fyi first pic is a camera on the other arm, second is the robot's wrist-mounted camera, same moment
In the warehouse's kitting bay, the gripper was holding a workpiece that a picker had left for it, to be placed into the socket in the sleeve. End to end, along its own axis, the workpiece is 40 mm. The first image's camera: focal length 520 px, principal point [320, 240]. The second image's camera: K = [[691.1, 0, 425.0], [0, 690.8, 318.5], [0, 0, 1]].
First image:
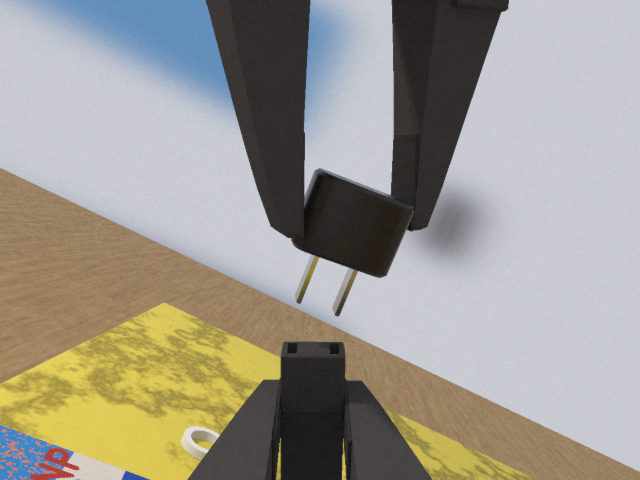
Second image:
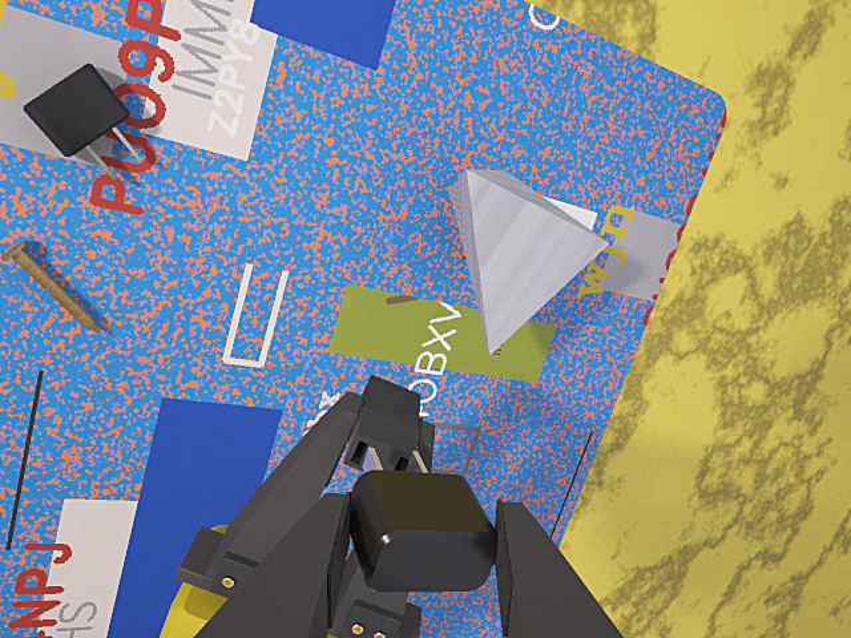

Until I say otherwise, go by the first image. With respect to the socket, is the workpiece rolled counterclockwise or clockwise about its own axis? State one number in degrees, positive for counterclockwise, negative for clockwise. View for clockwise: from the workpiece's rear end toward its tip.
7

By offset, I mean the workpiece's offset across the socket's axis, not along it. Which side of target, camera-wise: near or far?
Far.

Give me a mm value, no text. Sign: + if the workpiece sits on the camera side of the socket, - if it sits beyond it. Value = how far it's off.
-8

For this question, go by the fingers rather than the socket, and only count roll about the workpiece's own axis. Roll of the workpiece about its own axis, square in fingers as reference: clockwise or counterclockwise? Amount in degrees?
clockwise, 16 degrees

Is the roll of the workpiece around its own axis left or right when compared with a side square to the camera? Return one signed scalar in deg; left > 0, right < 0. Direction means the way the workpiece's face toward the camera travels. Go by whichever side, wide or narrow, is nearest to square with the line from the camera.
-14

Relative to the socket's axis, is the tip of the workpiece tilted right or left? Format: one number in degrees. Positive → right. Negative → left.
-20
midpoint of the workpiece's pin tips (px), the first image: [316, 306]
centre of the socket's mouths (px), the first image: [313, 348]
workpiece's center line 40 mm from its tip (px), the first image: [365, 187]
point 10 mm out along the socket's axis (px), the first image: [313, 316]
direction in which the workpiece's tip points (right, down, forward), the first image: [-0.37, 0.91, 0.18]
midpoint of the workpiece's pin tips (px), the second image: [389, 458]
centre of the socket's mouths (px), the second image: [379, 460]
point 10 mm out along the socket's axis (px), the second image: [376, 479]
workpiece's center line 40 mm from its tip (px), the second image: [436, 565]
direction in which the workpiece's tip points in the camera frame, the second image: [-0.30, -0.42, 0.85]
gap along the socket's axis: 10 mm
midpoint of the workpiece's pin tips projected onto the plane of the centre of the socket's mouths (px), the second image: [392, 439]
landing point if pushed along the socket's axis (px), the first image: [315, 338]
